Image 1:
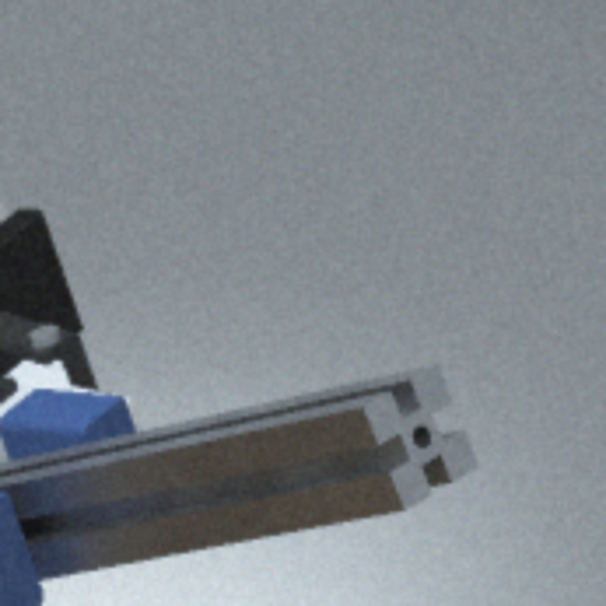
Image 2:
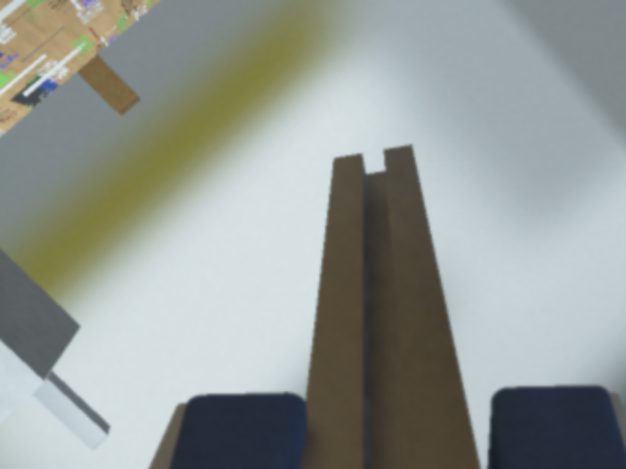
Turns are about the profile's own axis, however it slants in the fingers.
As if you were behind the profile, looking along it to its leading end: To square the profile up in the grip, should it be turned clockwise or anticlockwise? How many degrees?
8° clockwise
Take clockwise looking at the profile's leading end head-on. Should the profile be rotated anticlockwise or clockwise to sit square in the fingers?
Anticlockwise
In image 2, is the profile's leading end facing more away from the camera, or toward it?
Away
